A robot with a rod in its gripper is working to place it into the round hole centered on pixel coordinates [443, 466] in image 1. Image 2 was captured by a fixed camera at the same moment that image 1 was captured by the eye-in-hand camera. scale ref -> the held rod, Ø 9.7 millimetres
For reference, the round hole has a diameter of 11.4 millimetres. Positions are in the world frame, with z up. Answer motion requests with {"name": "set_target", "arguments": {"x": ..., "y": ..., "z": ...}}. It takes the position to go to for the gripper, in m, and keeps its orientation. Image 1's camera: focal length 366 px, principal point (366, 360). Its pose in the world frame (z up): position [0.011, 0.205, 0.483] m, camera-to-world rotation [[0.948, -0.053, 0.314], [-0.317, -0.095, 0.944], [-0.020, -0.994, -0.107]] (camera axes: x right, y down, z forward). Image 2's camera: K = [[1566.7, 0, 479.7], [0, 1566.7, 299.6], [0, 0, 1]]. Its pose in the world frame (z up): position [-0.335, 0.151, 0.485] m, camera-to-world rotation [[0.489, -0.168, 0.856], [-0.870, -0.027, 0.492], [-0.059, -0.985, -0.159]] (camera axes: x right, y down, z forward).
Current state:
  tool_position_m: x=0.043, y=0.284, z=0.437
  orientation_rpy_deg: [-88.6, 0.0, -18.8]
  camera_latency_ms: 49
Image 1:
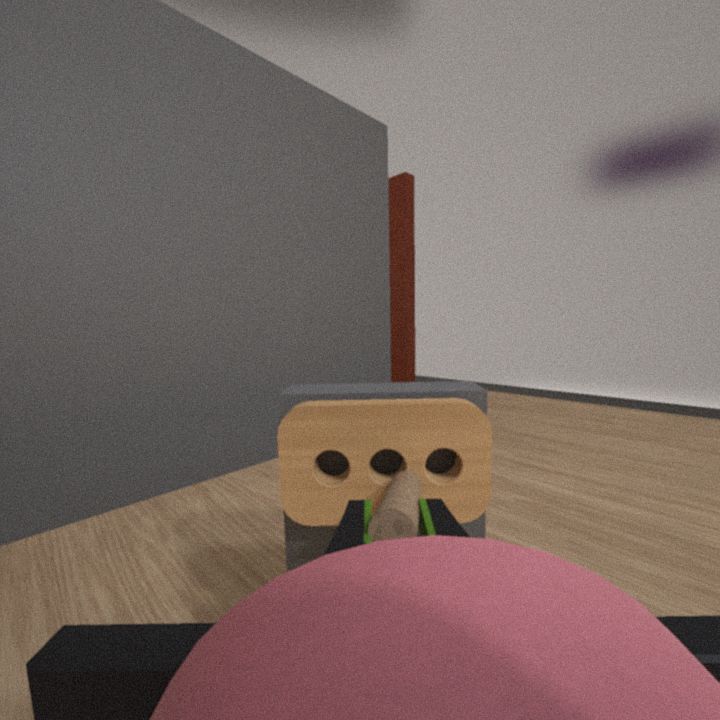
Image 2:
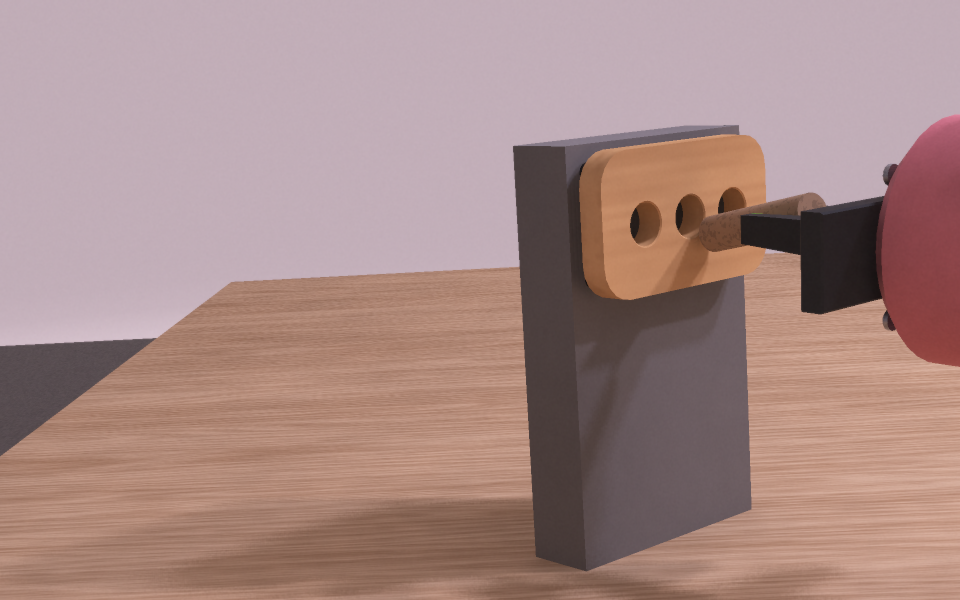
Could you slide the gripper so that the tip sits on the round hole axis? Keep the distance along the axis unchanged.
{"name": "set_target", "arguments": {"x": 0.054, "y": 0.280, "z": 0.442}}
